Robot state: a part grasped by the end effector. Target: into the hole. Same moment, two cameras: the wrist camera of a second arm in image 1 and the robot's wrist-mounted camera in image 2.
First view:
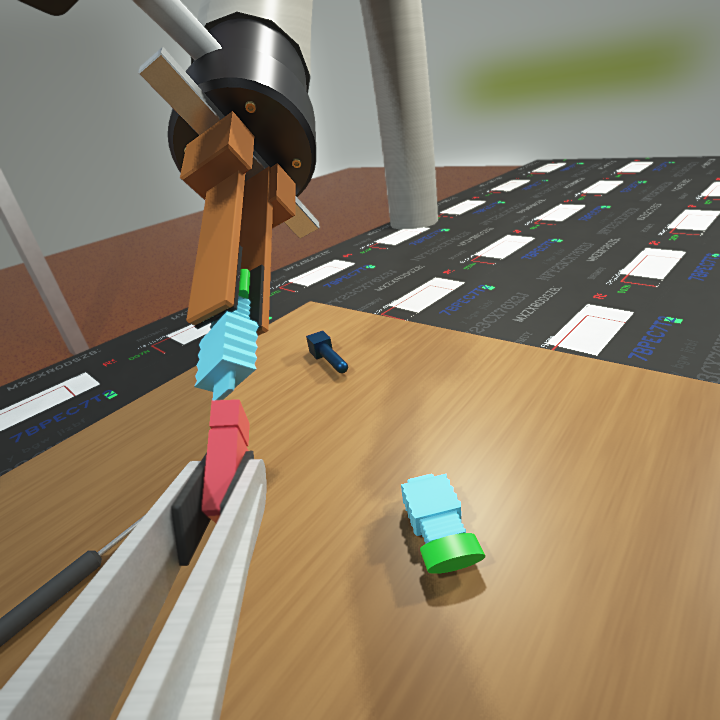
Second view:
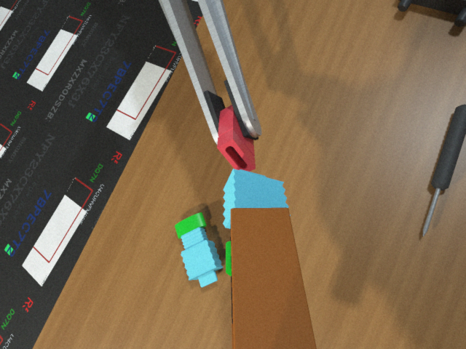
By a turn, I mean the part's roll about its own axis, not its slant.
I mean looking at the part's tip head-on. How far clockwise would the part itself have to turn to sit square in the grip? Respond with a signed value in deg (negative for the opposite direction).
+19.1
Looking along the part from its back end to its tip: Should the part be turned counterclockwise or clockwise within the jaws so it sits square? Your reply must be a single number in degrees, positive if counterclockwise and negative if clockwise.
+19.1
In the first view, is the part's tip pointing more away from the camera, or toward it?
toward
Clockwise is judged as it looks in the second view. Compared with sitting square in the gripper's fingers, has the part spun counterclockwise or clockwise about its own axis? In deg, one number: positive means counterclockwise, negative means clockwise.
-19.1
